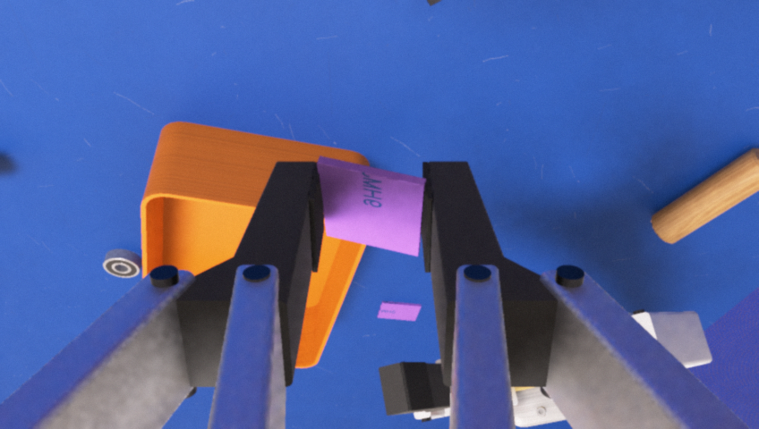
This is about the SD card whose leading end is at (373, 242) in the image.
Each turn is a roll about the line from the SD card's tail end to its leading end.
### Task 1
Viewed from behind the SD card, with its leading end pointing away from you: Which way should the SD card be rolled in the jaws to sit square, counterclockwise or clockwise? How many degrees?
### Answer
15 degrees counterclockwise
